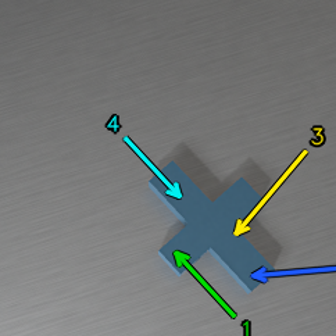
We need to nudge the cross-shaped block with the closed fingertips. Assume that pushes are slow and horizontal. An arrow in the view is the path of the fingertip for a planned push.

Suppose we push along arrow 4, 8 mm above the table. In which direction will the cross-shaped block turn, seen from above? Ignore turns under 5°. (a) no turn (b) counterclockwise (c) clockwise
a
